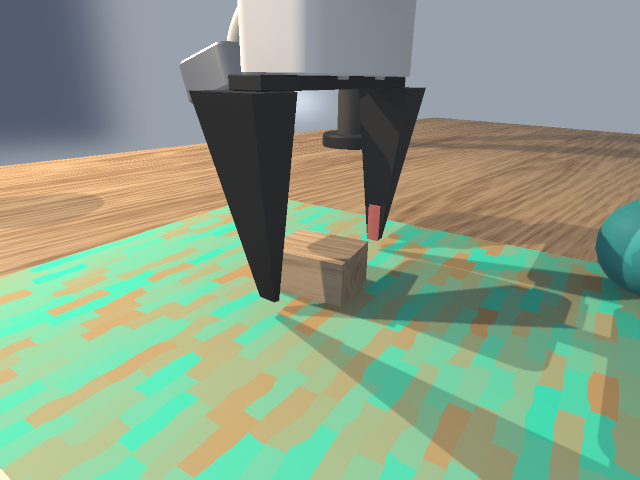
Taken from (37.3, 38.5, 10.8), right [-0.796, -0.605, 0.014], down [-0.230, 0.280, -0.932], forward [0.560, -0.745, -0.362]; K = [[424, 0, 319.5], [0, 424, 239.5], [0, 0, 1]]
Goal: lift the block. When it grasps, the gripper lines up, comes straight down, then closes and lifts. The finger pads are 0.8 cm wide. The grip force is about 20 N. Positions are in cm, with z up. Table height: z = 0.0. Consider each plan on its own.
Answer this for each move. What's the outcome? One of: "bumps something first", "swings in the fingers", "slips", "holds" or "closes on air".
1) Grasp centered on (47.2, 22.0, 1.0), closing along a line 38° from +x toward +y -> slips
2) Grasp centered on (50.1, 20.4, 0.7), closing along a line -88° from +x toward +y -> holds
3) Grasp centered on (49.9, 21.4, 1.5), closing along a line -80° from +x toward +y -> holds
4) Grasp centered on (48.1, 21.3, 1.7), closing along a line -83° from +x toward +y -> holds
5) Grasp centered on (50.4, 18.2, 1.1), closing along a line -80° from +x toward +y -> bumps something first
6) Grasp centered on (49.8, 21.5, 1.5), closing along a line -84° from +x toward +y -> holds
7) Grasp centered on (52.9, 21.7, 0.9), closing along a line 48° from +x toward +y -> slips
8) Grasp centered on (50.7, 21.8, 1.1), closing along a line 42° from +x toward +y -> holds
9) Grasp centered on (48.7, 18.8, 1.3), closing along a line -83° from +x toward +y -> slips
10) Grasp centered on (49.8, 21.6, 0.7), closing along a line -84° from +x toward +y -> holds
